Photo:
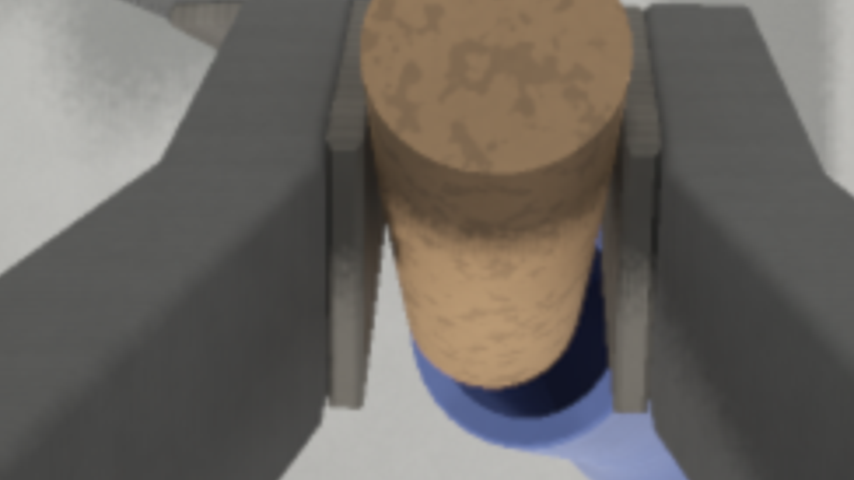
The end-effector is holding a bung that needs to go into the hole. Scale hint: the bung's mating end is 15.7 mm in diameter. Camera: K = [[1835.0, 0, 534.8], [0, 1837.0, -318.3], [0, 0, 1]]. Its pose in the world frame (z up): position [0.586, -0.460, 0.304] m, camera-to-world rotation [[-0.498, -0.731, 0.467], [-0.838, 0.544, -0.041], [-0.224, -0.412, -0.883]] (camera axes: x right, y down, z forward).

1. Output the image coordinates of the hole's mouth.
[527, 315]
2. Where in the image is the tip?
[492, 298]
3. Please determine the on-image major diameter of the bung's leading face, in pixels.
174
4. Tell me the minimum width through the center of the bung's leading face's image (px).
170
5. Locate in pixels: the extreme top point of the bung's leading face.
[492, 215]
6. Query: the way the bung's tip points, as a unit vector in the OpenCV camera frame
[-0.02, 0.63, 0.77]
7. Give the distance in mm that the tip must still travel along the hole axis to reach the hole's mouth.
Can't tell exactly from nearly end-on: probably 5 to 22 mm. A look from the side would settle it.
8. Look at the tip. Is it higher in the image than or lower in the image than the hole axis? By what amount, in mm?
0.1 mm higher
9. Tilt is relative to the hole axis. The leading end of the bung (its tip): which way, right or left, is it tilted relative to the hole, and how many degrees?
Left, 14°
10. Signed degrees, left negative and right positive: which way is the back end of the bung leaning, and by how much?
+14°
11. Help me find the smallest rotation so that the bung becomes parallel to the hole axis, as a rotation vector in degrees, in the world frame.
[-20, -5, 0]
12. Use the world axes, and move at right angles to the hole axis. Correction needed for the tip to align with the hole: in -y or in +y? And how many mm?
0.1 mm -y
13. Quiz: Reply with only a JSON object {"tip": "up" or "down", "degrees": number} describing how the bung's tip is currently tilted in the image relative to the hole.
{"tip": "down", "degrees": 14}
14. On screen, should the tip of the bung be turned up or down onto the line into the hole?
up
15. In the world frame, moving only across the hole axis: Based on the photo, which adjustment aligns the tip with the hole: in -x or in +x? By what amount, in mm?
0.1 mm -x
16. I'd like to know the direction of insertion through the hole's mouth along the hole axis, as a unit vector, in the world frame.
[0.00, 0.00, -1.00]
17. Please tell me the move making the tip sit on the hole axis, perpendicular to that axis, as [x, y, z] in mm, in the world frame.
[-0.1, -0.1, 0.0]
